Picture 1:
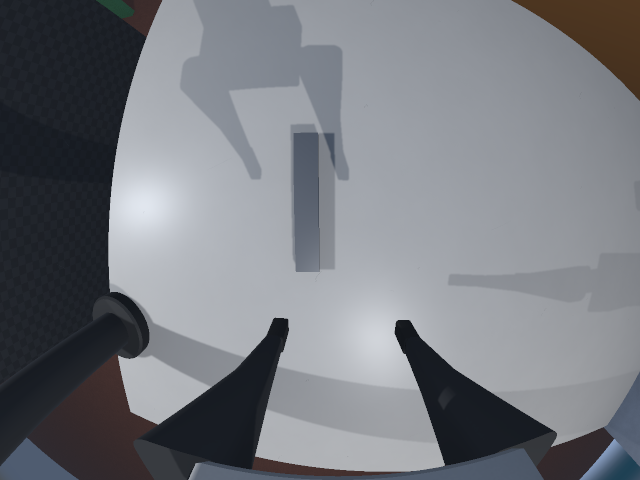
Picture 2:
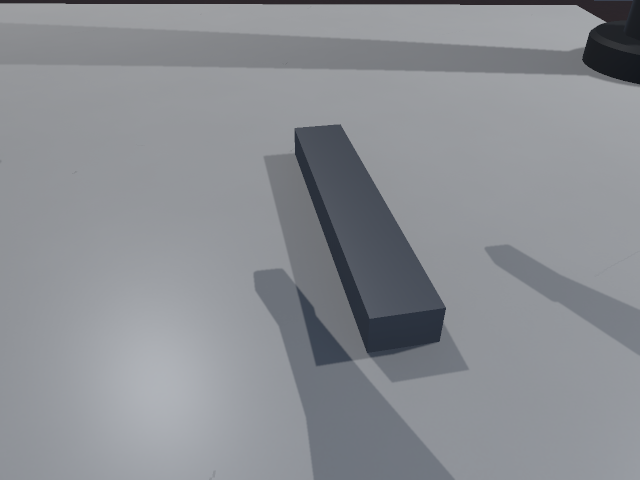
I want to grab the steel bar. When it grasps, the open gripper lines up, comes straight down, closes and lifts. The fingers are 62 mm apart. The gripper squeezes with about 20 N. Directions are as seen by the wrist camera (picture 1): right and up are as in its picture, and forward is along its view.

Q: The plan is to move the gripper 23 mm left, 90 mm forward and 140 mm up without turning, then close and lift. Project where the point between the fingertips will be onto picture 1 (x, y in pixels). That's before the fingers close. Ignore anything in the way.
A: [308, 142]

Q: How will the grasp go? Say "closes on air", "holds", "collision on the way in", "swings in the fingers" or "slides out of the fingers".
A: holds

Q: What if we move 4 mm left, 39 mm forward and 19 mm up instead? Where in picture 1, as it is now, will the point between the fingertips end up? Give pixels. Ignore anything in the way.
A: [332, 284]

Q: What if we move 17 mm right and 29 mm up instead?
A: [372, 277]
